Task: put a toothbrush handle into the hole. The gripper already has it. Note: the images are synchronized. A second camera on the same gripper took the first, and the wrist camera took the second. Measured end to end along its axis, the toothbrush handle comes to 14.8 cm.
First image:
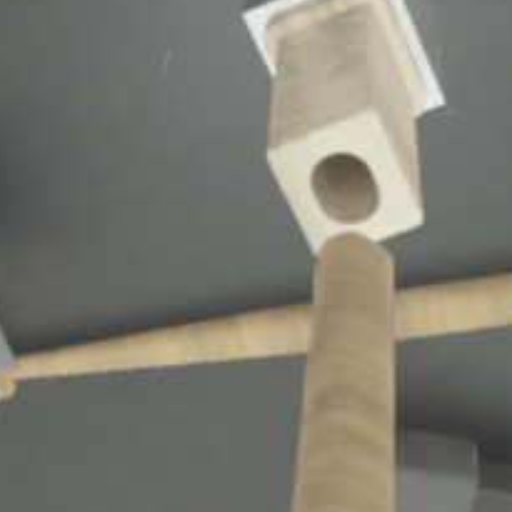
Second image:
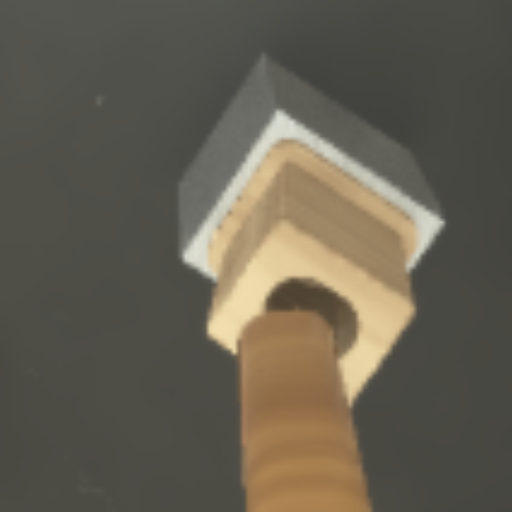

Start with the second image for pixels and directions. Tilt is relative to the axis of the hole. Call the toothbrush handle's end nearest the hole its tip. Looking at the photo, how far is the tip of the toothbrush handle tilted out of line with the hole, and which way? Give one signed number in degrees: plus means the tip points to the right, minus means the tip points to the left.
-3°

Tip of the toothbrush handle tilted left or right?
Left

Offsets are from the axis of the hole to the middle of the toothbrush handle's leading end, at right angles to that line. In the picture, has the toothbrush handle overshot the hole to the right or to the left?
It has overshot to the left.

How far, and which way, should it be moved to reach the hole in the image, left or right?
2.6 mm right

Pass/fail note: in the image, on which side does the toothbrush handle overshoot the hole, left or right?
Left

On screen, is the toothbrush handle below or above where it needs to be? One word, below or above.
above

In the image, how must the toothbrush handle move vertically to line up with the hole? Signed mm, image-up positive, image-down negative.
-1.4 mm

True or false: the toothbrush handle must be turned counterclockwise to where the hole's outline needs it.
False

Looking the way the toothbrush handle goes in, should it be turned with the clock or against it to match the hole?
With it

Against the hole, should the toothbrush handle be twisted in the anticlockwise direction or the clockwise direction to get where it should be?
clockwise

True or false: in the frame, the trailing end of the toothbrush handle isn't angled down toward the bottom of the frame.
False
